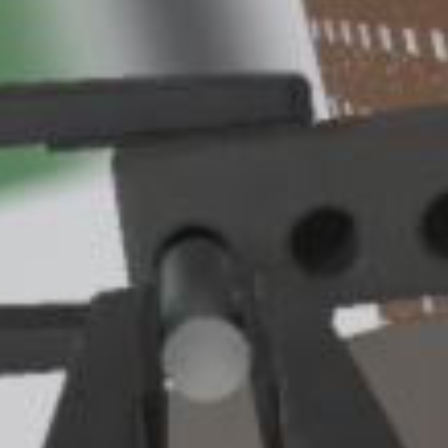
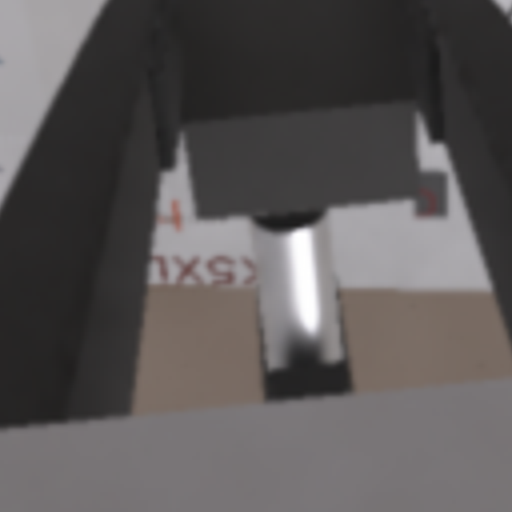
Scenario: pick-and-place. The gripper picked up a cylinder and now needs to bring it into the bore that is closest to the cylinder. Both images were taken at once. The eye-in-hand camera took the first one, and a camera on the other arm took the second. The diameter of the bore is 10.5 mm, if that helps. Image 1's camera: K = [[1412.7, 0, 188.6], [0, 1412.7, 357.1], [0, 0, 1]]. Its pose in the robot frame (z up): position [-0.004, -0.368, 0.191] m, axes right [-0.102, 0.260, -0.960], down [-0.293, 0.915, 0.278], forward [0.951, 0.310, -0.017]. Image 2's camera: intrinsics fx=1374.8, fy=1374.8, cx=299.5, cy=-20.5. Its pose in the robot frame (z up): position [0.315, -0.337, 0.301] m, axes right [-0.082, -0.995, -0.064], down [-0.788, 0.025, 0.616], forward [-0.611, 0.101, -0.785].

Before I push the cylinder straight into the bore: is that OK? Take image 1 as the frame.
Yes. It's lined up and straight, so slide it straight in.
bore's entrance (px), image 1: (196, 262)
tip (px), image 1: (197, 273)
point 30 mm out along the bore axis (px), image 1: (202, 323)
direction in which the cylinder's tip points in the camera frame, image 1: [-0.02, -0.32, 0.95]
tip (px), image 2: (288, 205)
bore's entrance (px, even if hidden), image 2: (284, 168)
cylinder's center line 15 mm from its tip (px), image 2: (297, 291)
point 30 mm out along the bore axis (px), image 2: (303, 339)
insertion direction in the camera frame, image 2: [-0.08, -0.84, -0.54]
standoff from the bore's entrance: 6.0 mm
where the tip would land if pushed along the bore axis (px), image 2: (284, 169)
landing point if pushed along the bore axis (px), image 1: (196, 263)
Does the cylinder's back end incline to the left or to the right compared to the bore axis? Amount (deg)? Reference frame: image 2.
0.0°
